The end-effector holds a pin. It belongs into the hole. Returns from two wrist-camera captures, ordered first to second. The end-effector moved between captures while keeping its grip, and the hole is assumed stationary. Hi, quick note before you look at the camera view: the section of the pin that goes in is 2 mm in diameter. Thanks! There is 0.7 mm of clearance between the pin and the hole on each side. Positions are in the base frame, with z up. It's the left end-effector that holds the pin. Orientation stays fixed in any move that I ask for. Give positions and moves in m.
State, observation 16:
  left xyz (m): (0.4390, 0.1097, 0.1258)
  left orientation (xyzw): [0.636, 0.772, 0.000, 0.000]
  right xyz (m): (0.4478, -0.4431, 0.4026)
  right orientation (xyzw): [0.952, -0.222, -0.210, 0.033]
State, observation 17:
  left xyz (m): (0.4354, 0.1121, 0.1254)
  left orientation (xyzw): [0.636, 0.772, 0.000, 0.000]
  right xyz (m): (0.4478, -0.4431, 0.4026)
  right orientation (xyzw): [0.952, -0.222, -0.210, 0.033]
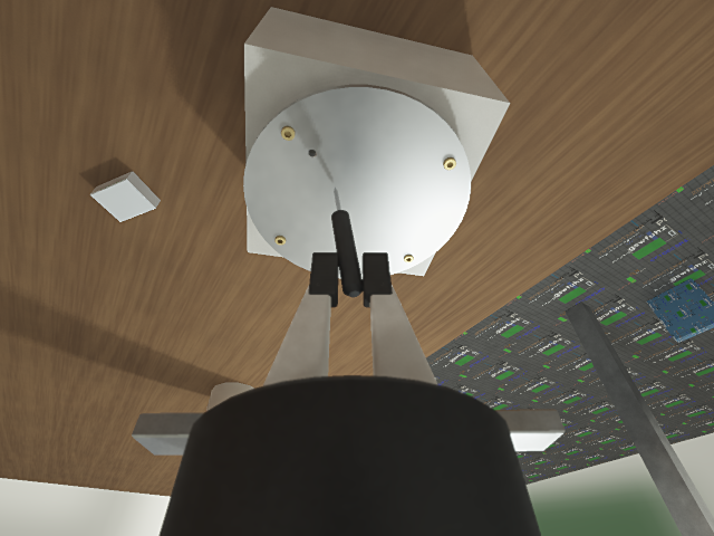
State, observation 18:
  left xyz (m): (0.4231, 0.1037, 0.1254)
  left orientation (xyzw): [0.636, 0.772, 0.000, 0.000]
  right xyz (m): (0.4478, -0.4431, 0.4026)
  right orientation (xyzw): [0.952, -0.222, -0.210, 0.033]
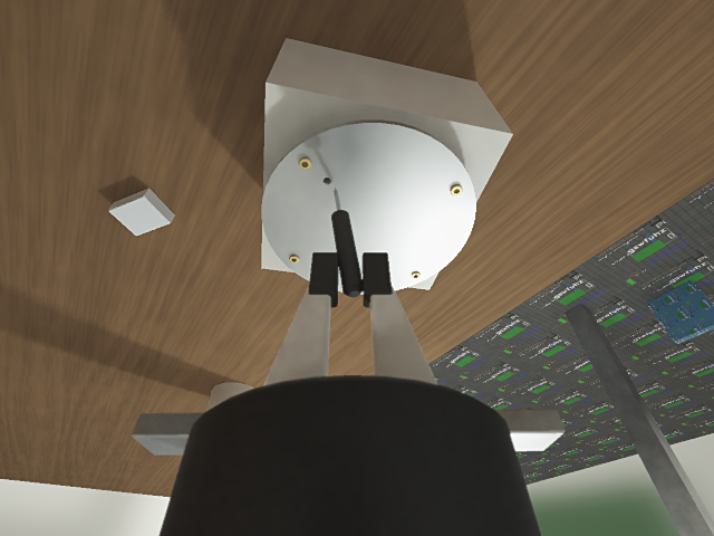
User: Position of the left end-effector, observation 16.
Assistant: (0.4390, 0.1097, 0.1258)
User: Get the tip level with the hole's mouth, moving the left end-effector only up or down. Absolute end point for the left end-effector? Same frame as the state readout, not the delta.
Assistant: (0.4231, 0.1037, 0.1239)
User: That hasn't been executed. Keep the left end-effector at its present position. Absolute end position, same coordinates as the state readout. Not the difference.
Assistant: (0.4231, 0.1037, 0.1254)
